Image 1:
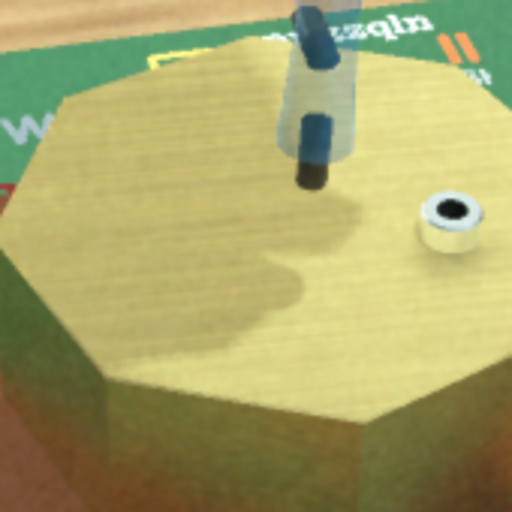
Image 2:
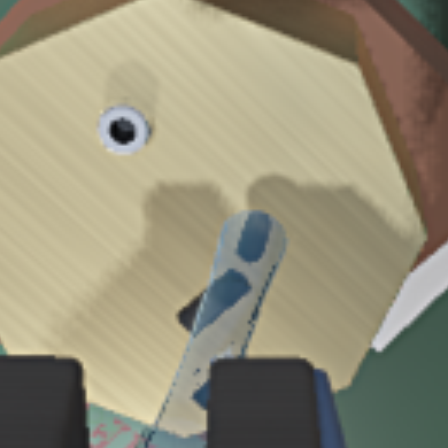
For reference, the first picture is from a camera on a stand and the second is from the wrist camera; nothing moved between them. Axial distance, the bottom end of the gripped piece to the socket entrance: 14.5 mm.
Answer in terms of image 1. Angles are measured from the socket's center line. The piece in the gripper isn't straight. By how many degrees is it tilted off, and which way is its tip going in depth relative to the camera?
5°, tip toward the camera
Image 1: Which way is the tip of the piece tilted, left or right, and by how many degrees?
Left, 2 degrees
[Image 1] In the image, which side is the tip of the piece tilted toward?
Left
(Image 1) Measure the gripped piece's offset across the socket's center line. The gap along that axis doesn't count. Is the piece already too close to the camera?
Yes
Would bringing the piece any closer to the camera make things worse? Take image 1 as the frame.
Yes
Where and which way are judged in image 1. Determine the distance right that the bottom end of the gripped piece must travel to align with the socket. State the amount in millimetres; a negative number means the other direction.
17.9
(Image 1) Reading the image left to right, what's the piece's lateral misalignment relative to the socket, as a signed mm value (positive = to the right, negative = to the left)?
-17.9 mm
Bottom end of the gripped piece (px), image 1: (311, 182)
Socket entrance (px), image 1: (452, 209)
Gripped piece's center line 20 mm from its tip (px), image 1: (325, 39)
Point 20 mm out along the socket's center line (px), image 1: (464, 85)
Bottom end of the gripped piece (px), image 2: (259, 222)
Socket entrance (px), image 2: (122, 131)
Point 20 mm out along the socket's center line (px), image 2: (98, 183)
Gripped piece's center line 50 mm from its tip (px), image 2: (189, 426)
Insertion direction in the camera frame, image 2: [0.07, -0.38, 0.92]
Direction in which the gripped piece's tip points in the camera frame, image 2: [0.16, -0.38, 0.91]
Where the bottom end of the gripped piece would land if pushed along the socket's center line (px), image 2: (265, 182)
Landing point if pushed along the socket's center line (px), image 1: (307, 273)
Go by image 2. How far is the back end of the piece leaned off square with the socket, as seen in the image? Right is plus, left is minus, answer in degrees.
-5°
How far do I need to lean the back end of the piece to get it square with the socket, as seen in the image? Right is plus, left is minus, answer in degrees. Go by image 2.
5°
